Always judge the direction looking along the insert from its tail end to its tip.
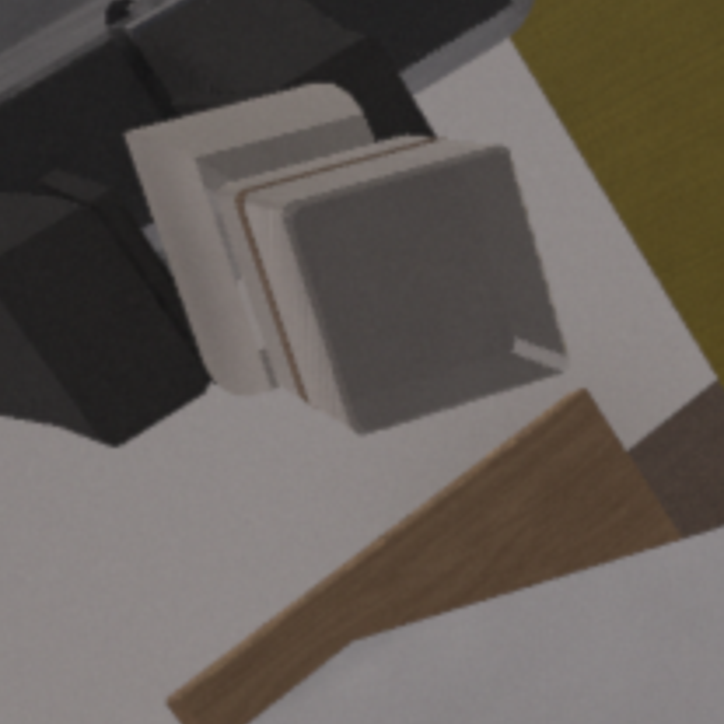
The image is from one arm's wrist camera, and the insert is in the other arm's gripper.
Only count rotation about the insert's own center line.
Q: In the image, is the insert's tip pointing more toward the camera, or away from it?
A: toward
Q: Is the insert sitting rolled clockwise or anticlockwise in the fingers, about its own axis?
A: anticlockwise
